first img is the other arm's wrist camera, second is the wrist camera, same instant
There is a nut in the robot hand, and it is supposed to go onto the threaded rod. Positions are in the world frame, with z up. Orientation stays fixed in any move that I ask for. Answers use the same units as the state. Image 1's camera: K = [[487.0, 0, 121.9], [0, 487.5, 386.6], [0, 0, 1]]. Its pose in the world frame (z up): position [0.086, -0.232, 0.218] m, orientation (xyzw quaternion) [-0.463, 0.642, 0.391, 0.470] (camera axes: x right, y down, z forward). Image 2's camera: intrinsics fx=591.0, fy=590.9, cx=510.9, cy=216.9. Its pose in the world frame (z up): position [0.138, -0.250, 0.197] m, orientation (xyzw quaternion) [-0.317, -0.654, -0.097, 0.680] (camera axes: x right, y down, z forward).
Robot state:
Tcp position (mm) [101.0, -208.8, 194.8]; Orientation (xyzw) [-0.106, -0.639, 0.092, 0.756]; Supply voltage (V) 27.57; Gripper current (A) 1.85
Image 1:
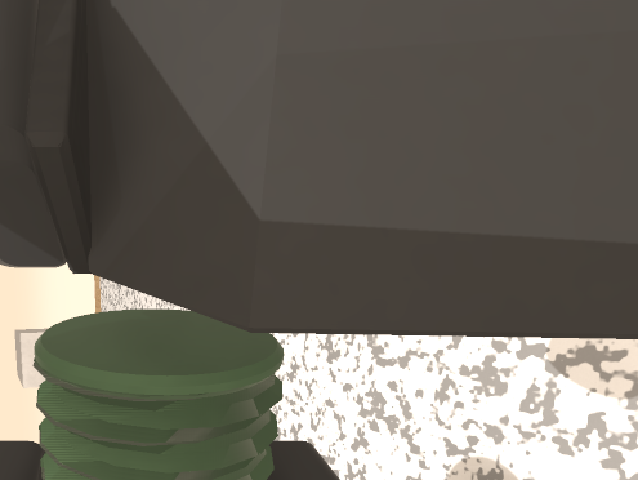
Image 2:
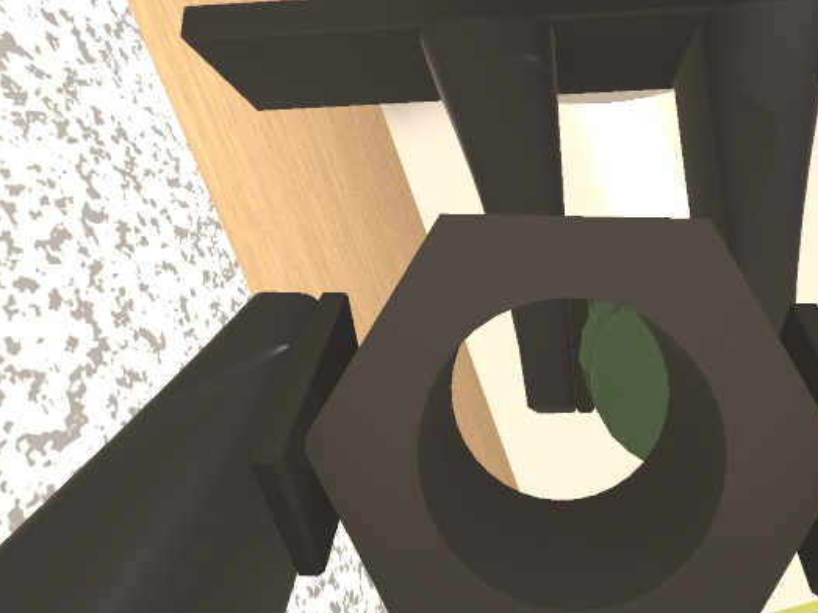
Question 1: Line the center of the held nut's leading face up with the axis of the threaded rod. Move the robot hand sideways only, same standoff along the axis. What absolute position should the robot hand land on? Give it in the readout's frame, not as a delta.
[103.0, -205.4, 207.4]
